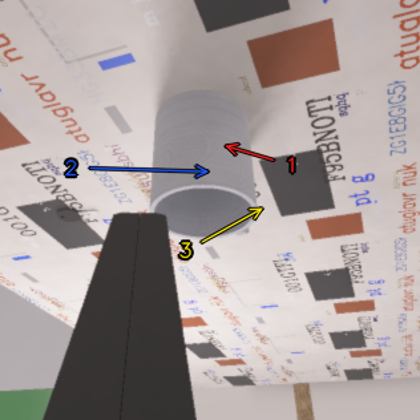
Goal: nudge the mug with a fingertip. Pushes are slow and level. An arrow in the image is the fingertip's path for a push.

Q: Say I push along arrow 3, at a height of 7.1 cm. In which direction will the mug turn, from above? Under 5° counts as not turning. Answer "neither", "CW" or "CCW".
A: CCW
